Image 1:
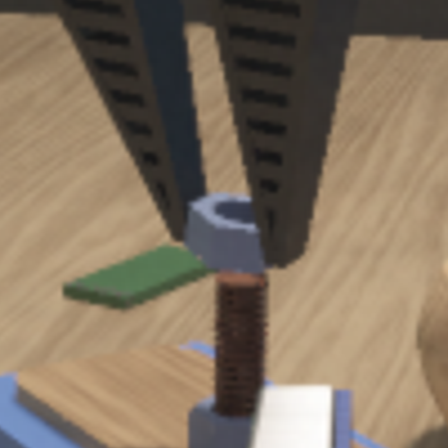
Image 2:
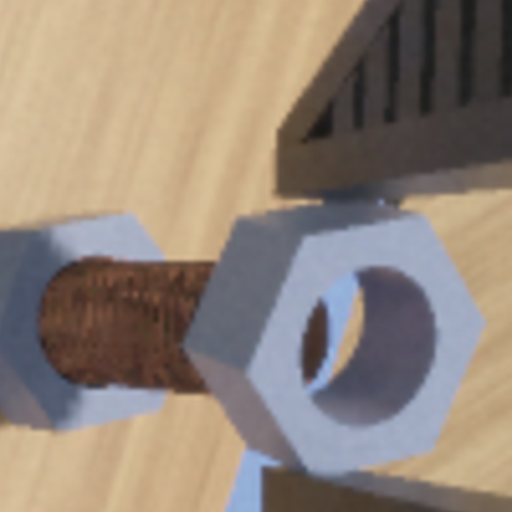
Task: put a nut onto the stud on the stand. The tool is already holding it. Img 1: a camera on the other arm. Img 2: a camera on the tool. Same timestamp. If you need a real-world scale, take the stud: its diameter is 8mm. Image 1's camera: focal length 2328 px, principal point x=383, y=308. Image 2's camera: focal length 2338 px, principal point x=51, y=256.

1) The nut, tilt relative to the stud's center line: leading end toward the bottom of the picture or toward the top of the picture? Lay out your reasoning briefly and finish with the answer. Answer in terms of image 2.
Leading end at x=297, y=320
10 mm back along its center line: x=406, y=360
If it were straight, that would be at x=409, y=326
The difference has a component of 34.0 px toward the bottom of the picture
At about 19.91 px/mm, that's 34.0 / 19.91 = 1.7 mm
Its back end leans asin(1.7 / 10) = 10° that way, so its leading end points toward the top of the picture
Final answer: Up
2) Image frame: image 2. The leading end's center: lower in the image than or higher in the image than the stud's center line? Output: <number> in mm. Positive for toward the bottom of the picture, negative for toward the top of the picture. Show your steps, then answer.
Leading end at x=297, y=320, stud at x=275, y=333
Gap along the axis ≈ 3.1 mm
Pushed straight on, it lands at x=266, y=319
Its miss has a component of 13.6 px toward the top of the picture
Scale that way ≈ 18.11 px/mm
Offset = 13.6 / 18.11 = 0.8 mm
Final answer: -0.8
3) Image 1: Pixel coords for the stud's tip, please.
x=241, y=275
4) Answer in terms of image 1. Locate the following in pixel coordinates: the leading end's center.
x=234, y=255
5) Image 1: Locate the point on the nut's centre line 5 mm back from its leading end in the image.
x=239, y=223
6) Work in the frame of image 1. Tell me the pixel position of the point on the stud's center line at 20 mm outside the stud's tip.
x=243, y=140
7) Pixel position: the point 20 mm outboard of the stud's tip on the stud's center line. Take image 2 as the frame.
x=506, y=347
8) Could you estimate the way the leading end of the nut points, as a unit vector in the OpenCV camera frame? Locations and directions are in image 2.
[-0.45, -0.18, 0.87]
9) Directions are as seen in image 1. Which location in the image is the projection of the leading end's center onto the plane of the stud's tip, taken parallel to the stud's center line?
x=234, y=275
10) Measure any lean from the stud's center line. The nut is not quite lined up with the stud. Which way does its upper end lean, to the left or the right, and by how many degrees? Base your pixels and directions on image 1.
To the right, 7°
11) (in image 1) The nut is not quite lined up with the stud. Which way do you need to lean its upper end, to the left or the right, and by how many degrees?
To the left, 7°
